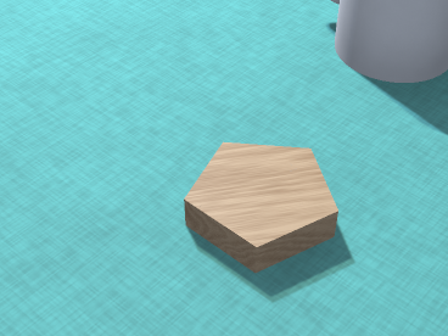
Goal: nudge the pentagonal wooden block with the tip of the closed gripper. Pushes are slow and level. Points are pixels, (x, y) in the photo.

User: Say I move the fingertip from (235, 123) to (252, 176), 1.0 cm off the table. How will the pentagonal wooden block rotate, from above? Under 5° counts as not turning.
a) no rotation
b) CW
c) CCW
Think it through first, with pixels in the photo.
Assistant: In the photo, it goes mostly down.
The center of mass is at (261, 200).
The push's line passes through the center of mass.
Pushing down, through the center of mass, slides it with almost no turn.
Answer: a
